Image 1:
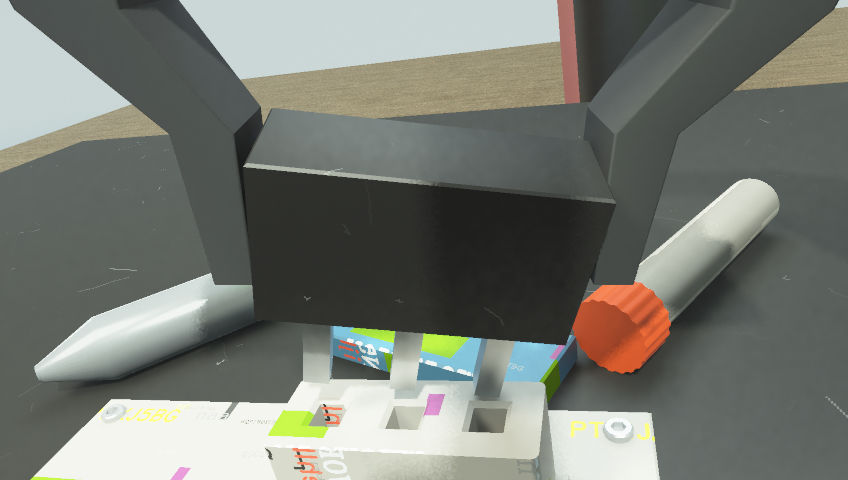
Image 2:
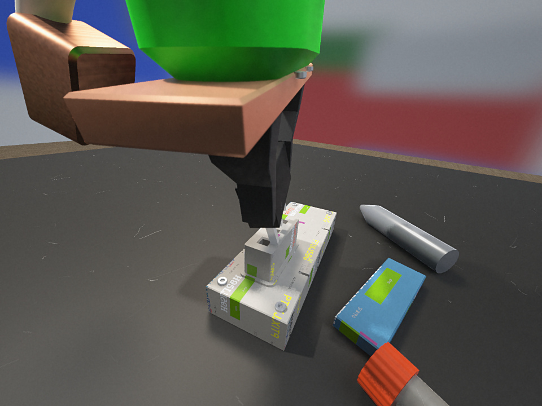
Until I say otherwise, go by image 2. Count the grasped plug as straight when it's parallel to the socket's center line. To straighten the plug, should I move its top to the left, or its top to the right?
Top to the right
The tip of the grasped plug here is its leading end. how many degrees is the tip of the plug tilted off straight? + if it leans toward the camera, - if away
-14.6°
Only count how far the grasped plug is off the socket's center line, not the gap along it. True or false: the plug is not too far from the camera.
True
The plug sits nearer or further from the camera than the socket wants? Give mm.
Nearer, 0.8 mm.
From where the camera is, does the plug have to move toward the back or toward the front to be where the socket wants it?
back
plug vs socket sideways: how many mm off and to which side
2.0 mm, right
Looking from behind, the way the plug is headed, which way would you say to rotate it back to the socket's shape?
Clockwise.
